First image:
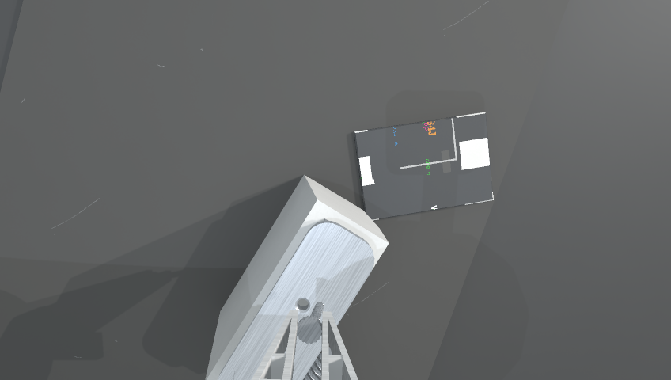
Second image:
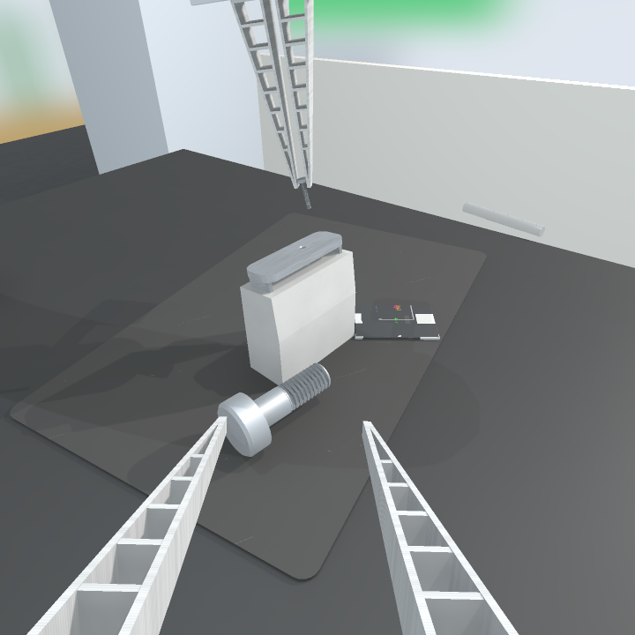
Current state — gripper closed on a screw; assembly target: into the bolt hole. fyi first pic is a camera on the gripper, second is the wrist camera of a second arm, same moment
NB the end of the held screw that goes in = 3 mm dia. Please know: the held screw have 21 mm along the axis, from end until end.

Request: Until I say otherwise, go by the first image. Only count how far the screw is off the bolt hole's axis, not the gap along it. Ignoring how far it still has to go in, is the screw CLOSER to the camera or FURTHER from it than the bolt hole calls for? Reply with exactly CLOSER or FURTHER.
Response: CLOSER

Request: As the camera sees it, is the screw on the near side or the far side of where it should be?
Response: the near side

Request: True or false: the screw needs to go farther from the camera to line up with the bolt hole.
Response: True

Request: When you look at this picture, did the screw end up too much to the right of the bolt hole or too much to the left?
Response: right

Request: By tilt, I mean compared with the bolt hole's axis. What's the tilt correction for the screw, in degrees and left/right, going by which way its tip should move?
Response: 8° left
